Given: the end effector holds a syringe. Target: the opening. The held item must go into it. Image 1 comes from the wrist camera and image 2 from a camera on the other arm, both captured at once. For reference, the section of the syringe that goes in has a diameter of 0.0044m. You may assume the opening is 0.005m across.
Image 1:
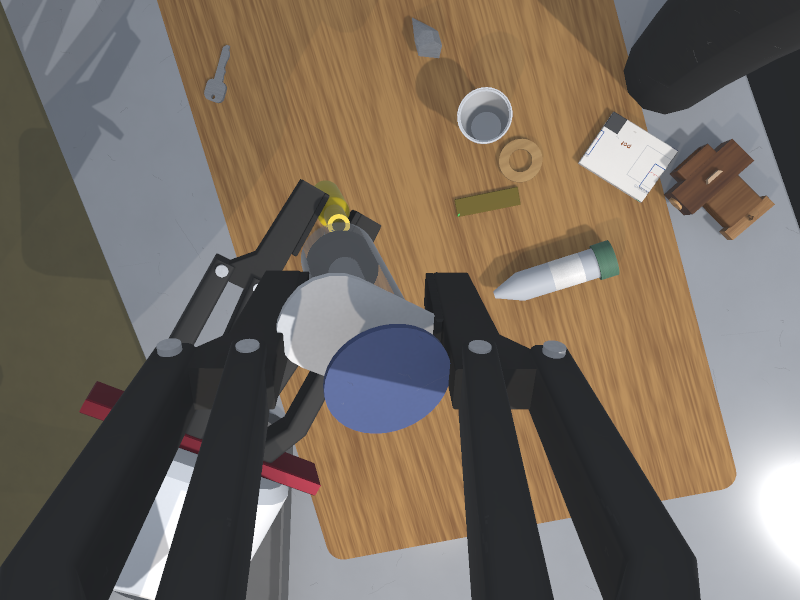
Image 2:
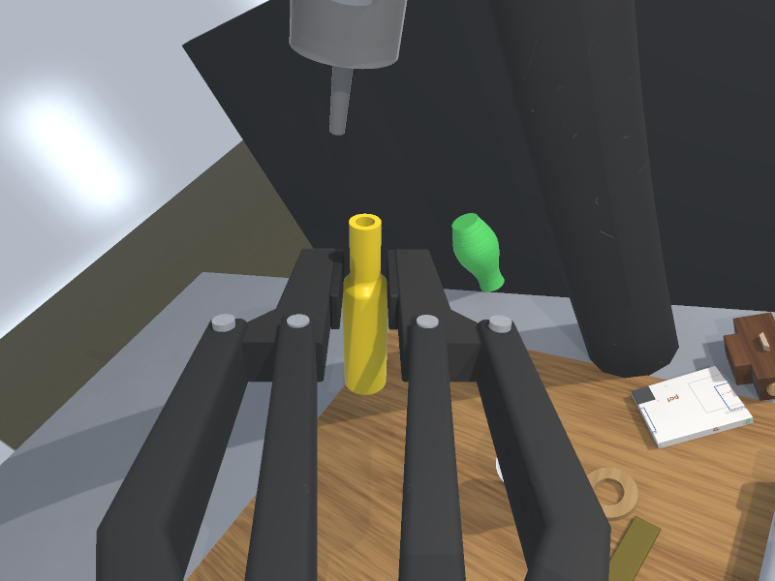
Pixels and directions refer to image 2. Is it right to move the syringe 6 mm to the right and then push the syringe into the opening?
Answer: Not yet. Tilt the syringe's rear end 7° to the left and 5° away from the viewer, pivoting on its tip. Then make that move, and guide it straight in.

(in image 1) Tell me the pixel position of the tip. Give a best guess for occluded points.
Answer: [329, 234]

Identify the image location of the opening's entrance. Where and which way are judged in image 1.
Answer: [338, 225]

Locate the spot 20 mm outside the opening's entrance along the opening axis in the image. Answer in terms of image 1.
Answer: [345, 239]

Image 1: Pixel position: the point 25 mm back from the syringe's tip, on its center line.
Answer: [342, 267]

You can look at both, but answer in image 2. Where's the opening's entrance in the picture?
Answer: [365, 221]

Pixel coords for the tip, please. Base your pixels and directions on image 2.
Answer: [336, 131]

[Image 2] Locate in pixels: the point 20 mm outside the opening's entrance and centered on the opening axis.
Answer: [365, 146]

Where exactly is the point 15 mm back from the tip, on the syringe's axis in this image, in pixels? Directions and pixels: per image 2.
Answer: [343, 65]

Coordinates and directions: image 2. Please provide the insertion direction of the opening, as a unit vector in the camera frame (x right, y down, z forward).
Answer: [-0.02, 0.80, 0.60]

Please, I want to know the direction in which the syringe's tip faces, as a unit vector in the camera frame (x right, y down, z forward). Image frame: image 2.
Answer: [-0.15, 0.74, 0.65]

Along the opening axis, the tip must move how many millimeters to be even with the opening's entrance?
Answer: 24 mm

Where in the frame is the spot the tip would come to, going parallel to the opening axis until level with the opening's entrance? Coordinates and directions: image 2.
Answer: [340, 221]

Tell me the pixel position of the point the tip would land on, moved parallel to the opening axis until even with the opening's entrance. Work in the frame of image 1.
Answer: [323, 217]

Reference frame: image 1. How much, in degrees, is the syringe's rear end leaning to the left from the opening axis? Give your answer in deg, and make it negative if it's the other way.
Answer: -3

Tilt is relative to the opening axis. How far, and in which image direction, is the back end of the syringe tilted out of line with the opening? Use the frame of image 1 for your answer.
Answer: 3° to the right

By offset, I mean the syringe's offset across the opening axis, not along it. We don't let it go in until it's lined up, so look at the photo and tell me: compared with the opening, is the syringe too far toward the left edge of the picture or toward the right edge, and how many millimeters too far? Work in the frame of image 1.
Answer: Toward the left edge, 6 mm

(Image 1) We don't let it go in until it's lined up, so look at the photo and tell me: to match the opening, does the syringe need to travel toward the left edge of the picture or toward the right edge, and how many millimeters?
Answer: Toward the right edge, 6 mm

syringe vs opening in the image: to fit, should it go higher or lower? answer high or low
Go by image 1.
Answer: low

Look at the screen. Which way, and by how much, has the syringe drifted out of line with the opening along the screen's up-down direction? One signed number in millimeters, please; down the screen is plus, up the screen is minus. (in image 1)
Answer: -3 mm
